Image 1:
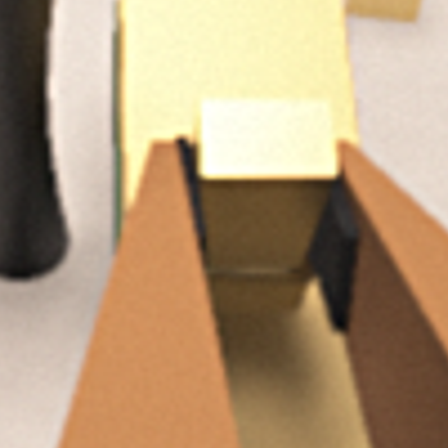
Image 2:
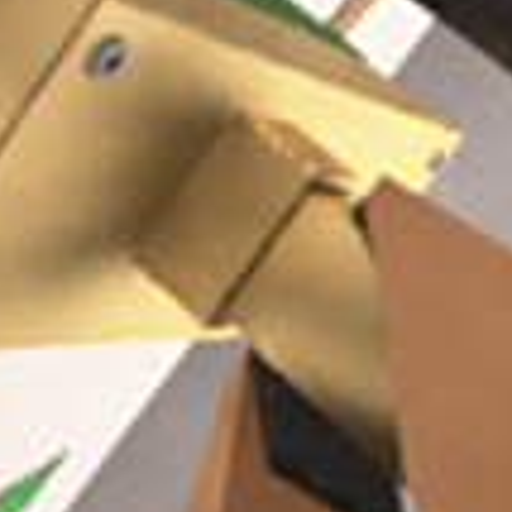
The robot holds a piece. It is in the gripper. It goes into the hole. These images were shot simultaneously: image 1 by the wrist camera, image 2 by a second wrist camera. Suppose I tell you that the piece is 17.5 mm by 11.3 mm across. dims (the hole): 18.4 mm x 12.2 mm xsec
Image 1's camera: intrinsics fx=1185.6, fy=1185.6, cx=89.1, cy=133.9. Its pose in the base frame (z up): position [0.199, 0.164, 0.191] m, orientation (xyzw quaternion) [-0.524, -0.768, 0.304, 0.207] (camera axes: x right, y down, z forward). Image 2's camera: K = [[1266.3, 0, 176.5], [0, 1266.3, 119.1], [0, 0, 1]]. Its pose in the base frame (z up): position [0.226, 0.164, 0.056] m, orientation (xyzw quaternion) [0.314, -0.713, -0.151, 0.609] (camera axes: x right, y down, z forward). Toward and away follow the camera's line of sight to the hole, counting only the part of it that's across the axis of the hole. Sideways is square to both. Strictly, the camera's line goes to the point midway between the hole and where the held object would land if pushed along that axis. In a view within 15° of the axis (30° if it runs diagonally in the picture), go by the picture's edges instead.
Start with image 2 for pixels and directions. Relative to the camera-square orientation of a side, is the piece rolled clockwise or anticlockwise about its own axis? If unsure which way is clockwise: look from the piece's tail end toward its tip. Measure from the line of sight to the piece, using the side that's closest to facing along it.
anticlockwise
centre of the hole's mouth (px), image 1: (238, 236)
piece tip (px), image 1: (240, 234)
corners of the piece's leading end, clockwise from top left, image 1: (183, 202), (292, 202), (298, 267), (186, 267)
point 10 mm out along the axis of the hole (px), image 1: (246, 209)
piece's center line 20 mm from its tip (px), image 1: (256, 178)
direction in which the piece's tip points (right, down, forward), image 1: [0.00, 0.48, 0.88]
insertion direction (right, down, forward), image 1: [0.00, 0.48, 0.88]
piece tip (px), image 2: (286, 255)
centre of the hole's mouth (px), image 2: (286, 253)
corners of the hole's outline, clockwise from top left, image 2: (313, 186), (352, 193), (262, 314), (216, 315)
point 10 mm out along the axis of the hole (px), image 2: (350, 310)
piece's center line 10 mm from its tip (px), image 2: (351, 312)
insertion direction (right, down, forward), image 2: [-0.68, -0.59, 0.45]
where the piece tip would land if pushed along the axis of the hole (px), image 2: (285, 255)
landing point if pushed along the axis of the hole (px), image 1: (240, 235)
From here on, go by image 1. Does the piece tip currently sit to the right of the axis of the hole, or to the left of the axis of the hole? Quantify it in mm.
right, 0.2 mm
